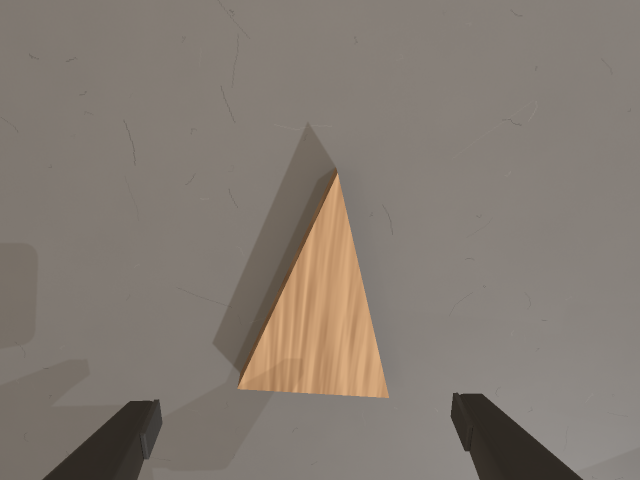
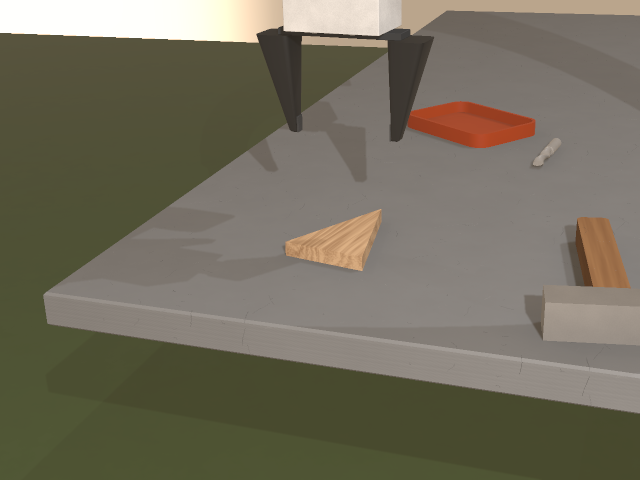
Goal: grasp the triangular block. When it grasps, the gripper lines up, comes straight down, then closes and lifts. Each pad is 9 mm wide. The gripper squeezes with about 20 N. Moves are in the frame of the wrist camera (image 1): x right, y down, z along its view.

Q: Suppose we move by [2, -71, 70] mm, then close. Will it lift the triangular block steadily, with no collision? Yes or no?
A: Yes
